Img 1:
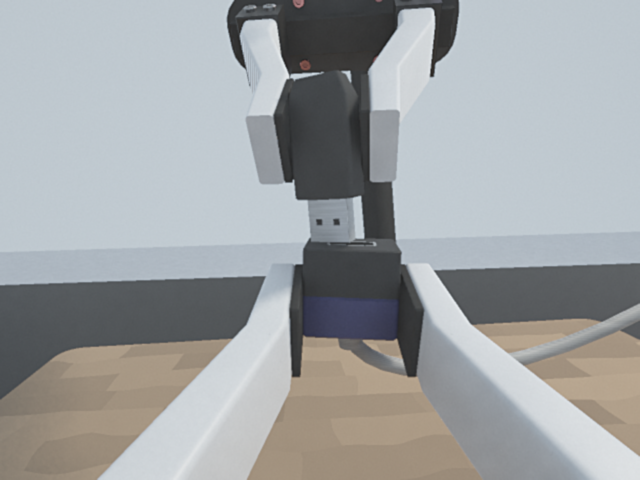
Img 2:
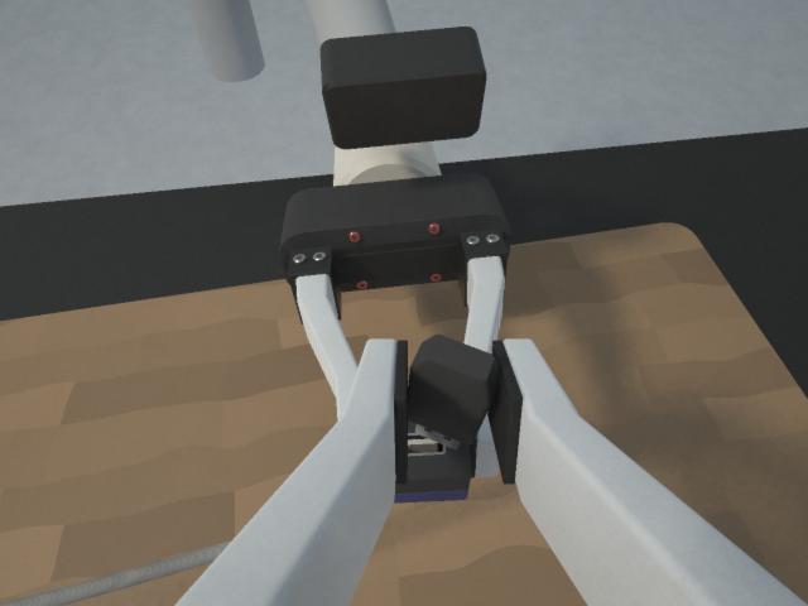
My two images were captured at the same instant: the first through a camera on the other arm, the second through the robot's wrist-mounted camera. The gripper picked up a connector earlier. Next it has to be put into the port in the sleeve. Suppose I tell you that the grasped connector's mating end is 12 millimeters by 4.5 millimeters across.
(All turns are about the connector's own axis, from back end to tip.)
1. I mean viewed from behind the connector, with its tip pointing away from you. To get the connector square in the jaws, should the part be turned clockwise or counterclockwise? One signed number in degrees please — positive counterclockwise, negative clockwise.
22
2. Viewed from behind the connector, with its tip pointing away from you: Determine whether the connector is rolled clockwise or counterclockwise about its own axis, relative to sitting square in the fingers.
Clockwise
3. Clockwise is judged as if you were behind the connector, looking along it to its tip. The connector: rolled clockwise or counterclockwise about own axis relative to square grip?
Clockwise
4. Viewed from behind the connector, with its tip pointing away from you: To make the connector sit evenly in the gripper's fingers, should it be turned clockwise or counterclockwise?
Counterclockwise
